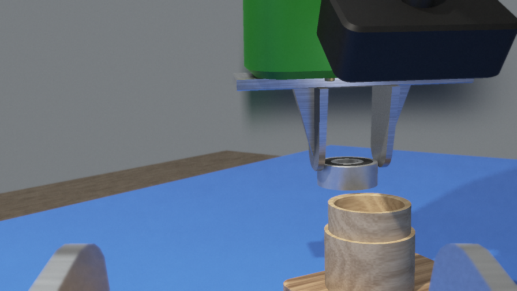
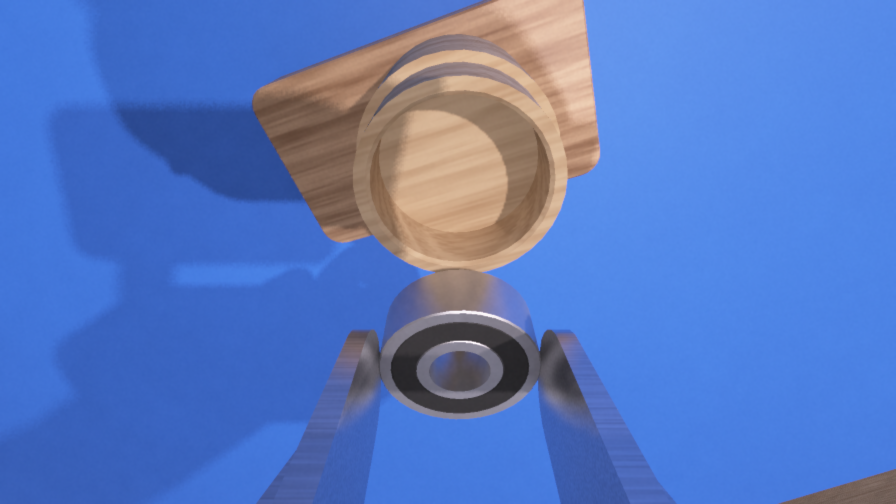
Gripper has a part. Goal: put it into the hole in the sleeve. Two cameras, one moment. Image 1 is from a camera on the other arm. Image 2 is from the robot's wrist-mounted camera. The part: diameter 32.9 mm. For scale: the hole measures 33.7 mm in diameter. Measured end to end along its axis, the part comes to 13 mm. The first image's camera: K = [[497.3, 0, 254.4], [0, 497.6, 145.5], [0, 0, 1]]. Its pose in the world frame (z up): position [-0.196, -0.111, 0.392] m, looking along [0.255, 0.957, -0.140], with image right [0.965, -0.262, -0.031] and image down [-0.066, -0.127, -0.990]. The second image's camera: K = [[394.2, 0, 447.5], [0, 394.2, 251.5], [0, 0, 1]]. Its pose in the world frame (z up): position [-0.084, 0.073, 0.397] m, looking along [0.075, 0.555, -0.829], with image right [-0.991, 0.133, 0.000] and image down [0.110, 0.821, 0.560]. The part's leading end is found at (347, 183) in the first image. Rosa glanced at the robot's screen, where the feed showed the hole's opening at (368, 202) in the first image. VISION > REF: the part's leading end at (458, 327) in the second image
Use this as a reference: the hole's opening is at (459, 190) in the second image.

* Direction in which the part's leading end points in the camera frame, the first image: [0.03, 0.99, 0.14]
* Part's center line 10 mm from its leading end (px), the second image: (459, 361)
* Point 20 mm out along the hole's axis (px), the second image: (463, 249)
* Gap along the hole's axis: 2.1 mm
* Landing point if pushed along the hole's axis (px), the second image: (458, 320)
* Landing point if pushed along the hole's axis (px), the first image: (347, 187)
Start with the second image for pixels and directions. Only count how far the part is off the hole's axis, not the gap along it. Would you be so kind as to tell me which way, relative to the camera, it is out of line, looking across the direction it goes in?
Away from the camera
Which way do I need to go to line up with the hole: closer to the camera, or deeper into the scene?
Closer to the camera.
